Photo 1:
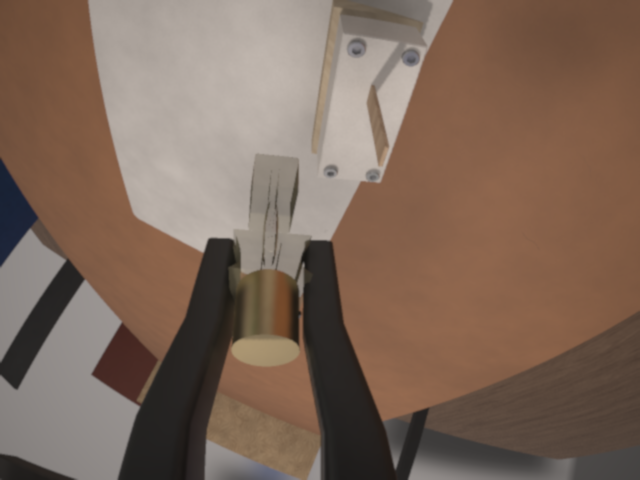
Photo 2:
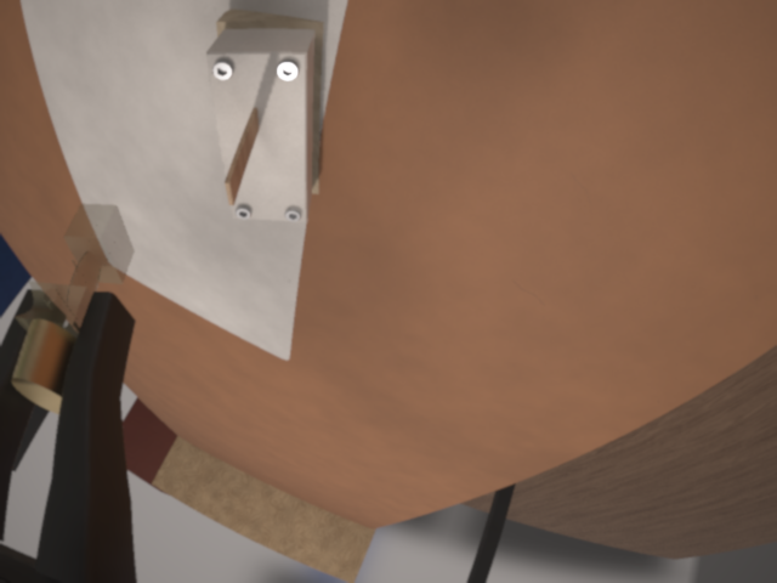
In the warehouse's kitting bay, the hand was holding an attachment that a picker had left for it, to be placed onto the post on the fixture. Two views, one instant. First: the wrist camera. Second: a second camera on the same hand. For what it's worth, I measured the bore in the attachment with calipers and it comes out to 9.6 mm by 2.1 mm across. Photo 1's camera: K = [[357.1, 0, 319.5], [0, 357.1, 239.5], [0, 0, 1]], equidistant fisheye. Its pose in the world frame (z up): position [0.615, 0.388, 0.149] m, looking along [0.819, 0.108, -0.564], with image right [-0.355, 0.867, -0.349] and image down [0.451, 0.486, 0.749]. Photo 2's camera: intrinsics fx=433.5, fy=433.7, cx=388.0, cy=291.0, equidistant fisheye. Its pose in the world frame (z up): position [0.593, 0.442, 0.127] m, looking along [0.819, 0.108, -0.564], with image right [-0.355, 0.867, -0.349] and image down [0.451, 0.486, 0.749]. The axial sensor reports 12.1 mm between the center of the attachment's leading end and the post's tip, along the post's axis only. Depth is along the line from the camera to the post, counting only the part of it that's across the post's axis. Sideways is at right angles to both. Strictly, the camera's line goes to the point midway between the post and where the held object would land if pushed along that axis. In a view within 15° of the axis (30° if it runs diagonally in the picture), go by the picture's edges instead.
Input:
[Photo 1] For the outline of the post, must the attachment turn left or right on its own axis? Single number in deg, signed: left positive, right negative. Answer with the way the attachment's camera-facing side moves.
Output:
4.0
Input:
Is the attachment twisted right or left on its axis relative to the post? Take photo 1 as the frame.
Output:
Right
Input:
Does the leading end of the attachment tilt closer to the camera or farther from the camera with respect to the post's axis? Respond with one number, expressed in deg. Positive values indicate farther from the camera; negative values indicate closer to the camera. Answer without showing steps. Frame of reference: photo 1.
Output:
-0.1
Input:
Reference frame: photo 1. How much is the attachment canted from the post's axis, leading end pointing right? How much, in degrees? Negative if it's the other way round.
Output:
-1.0
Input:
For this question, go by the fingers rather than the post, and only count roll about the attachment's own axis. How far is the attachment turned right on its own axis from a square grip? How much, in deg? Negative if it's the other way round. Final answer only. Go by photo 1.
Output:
8.7
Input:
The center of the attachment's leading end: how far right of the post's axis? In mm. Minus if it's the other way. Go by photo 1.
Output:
-33
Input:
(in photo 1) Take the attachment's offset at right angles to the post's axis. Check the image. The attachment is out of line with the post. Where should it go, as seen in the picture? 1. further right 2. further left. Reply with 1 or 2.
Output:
1
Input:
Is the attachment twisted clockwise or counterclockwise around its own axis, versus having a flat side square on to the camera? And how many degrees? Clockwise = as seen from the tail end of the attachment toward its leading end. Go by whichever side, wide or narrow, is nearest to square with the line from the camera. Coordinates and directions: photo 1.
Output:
Clockwise, 2.6°
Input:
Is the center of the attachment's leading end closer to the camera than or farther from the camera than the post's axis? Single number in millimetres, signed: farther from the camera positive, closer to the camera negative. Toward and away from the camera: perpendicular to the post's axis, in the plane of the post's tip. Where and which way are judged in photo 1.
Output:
-5
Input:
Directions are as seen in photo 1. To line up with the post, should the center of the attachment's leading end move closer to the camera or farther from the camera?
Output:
Farther
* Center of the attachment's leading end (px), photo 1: (273, 179)
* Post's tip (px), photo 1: (383, 157)
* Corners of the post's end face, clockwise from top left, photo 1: (385, 146), (389, 147), (382, 167), (378, 167)
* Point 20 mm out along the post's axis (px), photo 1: (393, 206)
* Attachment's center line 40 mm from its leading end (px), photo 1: (266, 312)
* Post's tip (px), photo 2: (229, 194)
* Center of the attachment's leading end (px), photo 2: (108, 228)
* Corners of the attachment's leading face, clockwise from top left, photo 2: (79, 202), (117, 204), (135, 251), (100, 249)
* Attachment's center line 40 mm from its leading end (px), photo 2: (58, 362)
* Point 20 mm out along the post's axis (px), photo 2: (211, 252)
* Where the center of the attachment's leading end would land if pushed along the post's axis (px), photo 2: (123, 197)
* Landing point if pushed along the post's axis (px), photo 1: (276, 151)
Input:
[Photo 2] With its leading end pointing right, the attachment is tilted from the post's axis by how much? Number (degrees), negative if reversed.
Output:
-0.8
